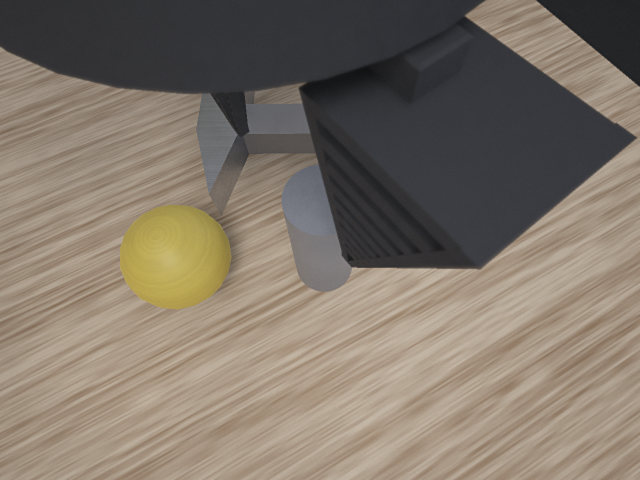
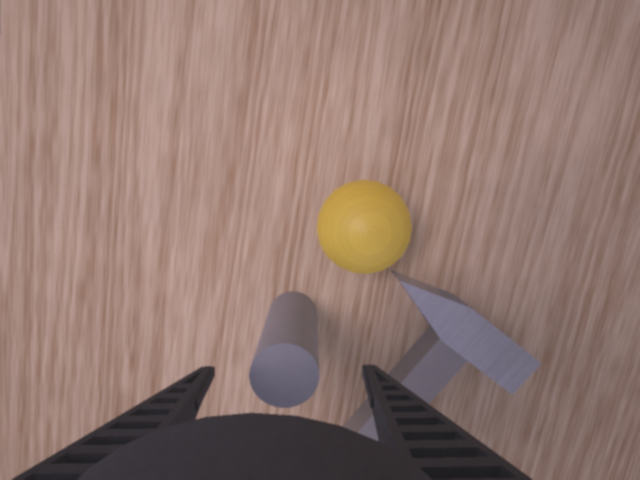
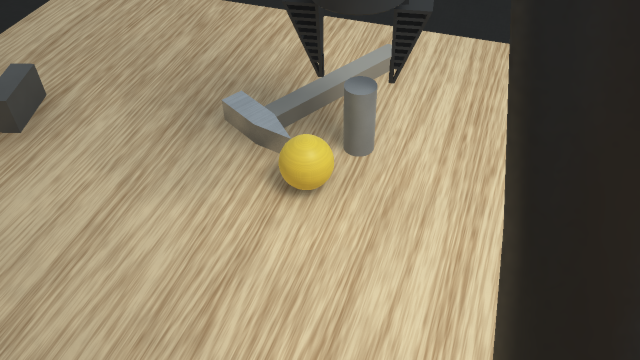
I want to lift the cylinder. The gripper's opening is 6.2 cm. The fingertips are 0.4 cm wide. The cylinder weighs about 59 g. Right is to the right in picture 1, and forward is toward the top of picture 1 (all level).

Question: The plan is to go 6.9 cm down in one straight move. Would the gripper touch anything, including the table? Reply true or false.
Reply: false
